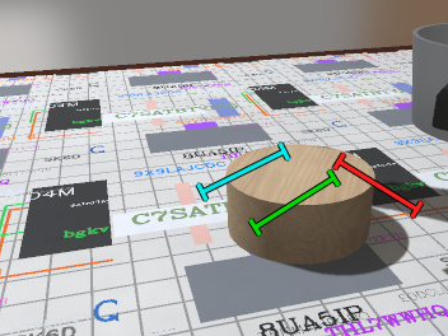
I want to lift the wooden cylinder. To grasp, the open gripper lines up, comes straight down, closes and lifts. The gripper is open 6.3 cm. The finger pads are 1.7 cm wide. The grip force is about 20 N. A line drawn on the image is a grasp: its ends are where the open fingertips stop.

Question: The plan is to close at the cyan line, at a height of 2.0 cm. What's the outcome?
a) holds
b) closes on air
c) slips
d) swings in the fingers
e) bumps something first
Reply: c
